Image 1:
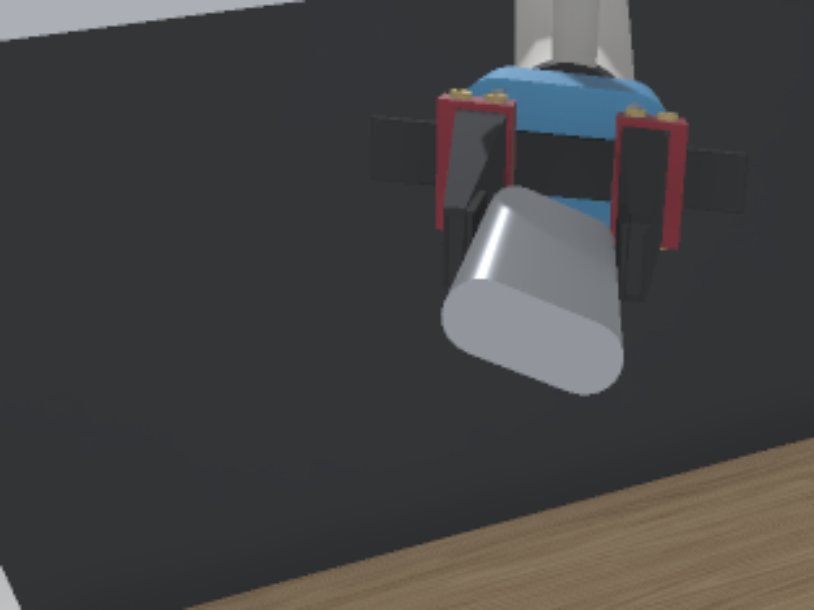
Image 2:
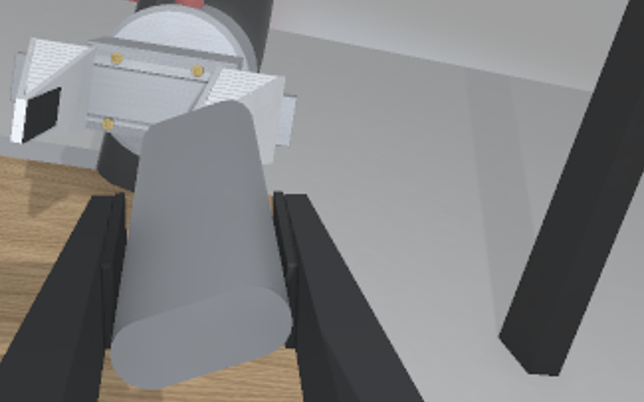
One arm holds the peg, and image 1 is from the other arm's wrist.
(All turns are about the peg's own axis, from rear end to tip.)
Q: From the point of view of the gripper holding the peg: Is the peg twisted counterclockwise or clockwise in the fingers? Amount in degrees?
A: Counterclockwise, 19 degrees
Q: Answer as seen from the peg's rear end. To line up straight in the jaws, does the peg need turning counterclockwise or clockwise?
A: Clockwise
